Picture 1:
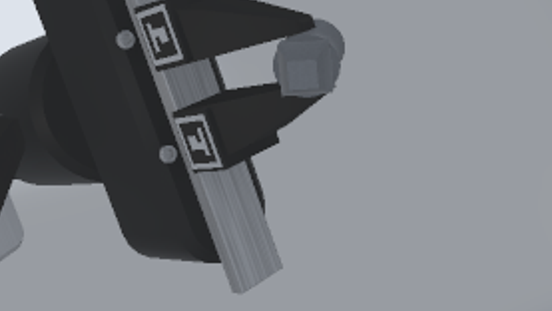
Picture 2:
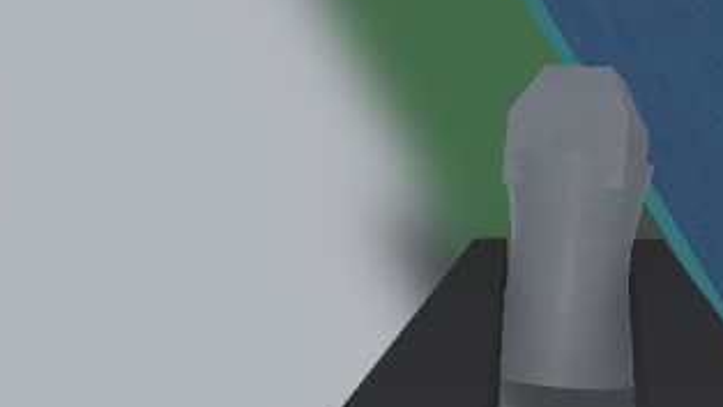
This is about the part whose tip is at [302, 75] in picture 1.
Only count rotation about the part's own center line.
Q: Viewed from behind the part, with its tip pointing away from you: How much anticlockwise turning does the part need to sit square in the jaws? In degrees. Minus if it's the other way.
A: -14
